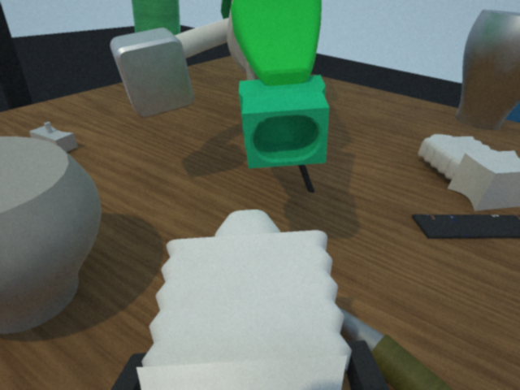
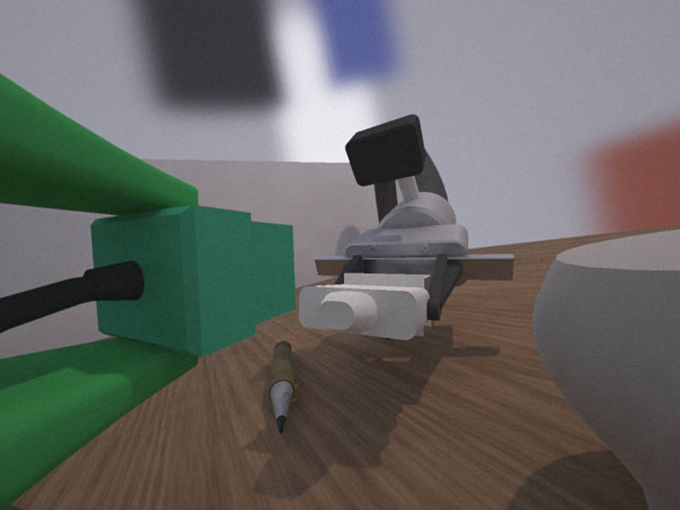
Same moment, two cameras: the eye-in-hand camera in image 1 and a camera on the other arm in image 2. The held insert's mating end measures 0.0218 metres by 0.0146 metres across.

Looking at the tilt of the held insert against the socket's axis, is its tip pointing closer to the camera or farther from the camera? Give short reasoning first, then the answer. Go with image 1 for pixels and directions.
Tip at (248, 219)
50 mm back along its center line: (248, 381)
If it were straight, that would be at (246, 371)
The difference has a component of 11.8 px farther from the camera
At about 1.92 px/mm, that's 11.8 / 1.92 = 6.1 mm
Its tail end leans asin(6.1 / 50) = 7° that way, so its tip points closer to the camera
Answer: Closer

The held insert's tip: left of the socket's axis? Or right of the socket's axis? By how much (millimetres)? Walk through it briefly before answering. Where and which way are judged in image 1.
Tip at (248, 219), socket at (286, 139)
Gap along the axis ≈ 20.8 mm
Pushed straight in, it lands at (248, 183)
Its miss has a component of 40.6 px left
Scale that way ≈ 2.65 px/mm
Offset = 40.6 / 2.65 = 15.3 mm
Answer: Left, 15.3 mm

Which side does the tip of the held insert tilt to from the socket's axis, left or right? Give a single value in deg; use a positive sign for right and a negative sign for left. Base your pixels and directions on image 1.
0

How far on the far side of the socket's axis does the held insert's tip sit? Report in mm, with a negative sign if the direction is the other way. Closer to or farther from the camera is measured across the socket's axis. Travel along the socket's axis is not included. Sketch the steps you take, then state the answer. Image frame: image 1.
Image 1: tip at (248, 219), socket at (286, 139)
Image 2: tip at (335, 315), socket at (252, 267)
Let g be the gap along the axis, d the offset away from image 1's camera, and s the offset to the right in image 1
s ≈ -15.3 mm
In image 1 it looks 24.2 mm out along the axis: 0.49 g + 0.86 d + 0.11 s = 24.2
In image 2 it looks 24.4 mm out along the axis: 0.72 g - 0.06 d - 0.7 s = 24.4
Solving: g = 20.5 mm, d = 18.4 mm
Answer: 18.4

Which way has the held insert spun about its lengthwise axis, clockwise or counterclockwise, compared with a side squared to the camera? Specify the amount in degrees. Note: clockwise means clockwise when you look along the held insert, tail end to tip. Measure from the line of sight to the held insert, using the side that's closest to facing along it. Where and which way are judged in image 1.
Counterclockwise, 5 deg
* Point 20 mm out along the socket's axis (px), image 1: (291, 171)
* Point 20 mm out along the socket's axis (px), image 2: (295, 262)
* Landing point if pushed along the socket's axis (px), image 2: (299, 334)

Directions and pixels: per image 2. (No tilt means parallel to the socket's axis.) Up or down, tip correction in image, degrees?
Down 7°

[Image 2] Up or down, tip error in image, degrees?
Up 7°
